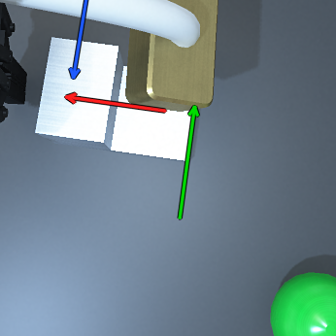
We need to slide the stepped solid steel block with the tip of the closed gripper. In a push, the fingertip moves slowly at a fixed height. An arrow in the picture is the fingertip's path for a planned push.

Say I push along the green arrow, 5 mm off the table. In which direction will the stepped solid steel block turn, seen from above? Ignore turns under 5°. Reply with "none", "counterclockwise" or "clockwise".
counterclockwise
